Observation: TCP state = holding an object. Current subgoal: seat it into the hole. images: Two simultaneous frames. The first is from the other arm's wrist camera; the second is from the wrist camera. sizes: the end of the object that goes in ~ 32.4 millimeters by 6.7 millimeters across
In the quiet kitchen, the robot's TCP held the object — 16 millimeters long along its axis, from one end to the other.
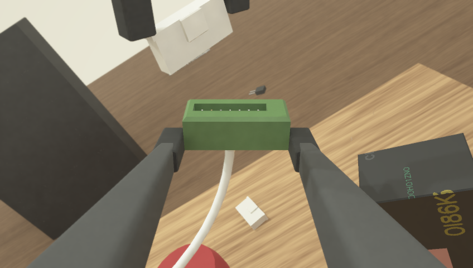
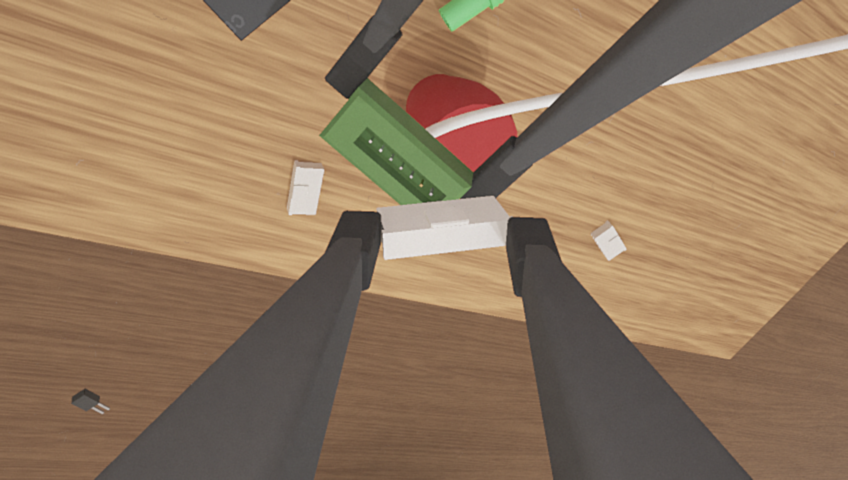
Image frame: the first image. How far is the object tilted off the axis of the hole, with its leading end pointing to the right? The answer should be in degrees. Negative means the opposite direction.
16
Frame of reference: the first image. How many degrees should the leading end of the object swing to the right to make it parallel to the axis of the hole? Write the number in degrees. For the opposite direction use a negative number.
-16
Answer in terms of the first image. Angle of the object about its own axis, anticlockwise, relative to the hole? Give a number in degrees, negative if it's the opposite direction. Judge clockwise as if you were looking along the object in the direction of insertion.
42
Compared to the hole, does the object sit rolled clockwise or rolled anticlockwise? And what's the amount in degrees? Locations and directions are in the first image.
42° anticlockwise
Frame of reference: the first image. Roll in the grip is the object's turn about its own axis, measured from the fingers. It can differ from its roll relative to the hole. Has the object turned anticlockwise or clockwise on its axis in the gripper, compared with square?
anticlockwise
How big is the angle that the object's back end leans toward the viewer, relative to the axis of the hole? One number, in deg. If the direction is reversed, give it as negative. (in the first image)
10
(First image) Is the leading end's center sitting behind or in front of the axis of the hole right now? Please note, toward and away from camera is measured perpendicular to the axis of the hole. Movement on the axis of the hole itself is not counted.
in front
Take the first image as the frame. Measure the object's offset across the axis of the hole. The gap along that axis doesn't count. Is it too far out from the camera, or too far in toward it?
Too far in toward the camera, 7 mm.
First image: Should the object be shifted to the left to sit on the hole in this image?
No
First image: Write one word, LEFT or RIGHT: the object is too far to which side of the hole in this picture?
LEFT
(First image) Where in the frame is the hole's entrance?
[230, 107]
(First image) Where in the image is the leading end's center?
[198, 51]
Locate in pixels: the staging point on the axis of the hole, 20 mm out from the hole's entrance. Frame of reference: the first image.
[229, 64]
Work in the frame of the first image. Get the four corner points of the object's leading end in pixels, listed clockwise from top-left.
[161, 71], [222, 29], [233, 32], [171, 75]
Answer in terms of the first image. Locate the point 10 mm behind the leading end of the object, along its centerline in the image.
[189, 28]
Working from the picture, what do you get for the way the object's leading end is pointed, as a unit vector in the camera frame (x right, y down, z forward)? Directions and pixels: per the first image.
[0.27, 0.72, 0.64]
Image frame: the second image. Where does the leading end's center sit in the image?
[435, 212]
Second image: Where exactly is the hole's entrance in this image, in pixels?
[400, 169]
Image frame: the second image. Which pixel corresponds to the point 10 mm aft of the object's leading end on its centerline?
[444, 228]
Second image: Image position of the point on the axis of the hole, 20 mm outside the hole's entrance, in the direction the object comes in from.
[390, 192]
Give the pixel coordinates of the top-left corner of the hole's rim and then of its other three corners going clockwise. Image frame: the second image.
[367, 126], [446, 195], [432, 211], [353, 143]
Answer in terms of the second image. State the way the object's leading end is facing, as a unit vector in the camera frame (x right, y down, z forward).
[-0.21, -0.45, 0.87]
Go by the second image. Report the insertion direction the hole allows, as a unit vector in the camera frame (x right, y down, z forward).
[0.11, -0.42, 0.90]
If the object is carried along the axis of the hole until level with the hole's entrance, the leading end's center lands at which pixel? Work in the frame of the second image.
[444, 178]
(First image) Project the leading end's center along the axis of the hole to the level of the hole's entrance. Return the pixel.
[201, 114]
